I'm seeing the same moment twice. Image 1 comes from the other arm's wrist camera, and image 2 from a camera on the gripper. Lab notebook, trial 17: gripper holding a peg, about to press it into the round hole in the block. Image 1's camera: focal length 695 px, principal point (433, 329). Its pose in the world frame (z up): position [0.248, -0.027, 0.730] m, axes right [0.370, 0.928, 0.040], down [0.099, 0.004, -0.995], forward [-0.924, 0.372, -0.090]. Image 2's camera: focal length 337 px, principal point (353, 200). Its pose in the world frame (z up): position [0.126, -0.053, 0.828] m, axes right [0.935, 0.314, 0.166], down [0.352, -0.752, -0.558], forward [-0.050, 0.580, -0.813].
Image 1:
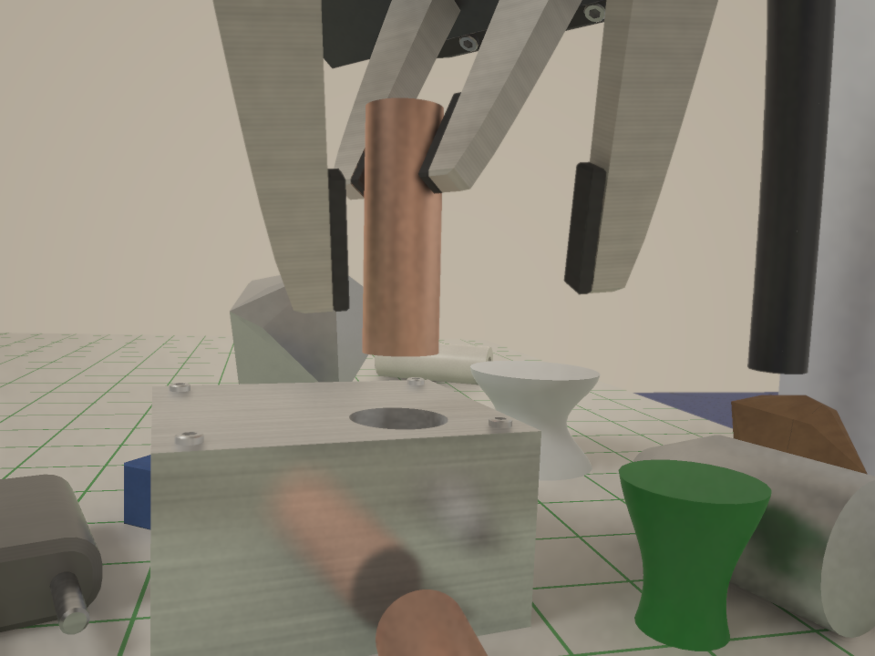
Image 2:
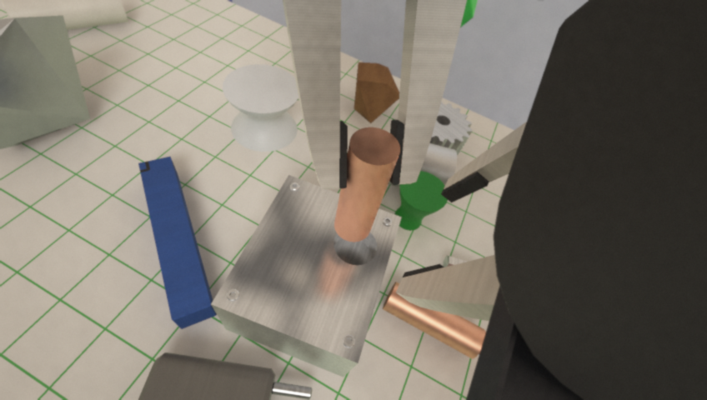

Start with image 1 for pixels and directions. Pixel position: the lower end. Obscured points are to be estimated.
(400, 352)

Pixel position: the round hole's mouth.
(398, 417)

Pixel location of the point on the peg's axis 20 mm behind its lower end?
(402, 248)

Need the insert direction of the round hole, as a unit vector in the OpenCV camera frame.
[-0.04, 1.00, 0.09]

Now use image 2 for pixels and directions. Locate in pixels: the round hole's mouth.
(355, 244)

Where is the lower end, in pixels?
(352, 225)

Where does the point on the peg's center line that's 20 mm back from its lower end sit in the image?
(360, 197)

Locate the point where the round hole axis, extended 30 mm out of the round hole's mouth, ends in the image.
(370, 206)

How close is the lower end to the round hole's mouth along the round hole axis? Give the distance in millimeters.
11.9 mm

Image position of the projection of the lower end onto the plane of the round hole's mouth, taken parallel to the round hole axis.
(348, 239)

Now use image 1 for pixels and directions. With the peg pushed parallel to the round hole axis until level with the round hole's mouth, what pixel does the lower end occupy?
(398, 413)

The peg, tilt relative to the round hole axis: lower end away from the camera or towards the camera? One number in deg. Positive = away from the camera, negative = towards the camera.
-1

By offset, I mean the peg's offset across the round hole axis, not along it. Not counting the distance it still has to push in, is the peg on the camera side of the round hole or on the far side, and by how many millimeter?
On the far side, 4.0 mm.

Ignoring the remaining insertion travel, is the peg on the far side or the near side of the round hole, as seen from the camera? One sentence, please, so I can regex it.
It is on the far side.

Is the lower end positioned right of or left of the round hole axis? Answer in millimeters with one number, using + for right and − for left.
-0.1

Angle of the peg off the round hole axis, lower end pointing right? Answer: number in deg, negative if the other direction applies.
+1

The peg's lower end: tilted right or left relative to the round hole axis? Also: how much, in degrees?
1° right
